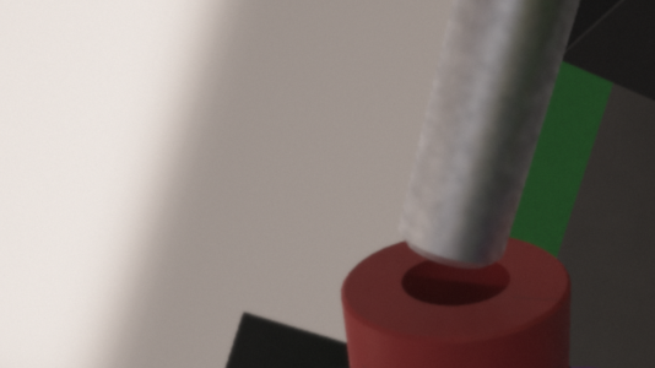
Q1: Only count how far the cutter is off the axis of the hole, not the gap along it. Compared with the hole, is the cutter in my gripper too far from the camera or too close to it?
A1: It's too close to the camera.
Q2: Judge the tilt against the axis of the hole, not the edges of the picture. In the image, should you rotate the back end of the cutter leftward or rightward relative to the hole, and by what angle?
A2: Leftward, 17.3°
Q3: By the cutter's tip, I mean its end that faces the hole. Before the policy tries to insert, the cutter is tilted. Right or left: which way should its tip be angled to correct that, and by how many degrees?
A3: Right, 17.3 degrees
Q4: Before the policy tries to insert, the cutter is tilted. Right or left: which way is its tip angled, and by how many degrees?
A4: Left, 17.3 degrees
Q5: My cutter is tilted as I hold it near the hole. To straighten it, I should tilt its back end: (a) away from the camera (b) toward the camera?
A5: b
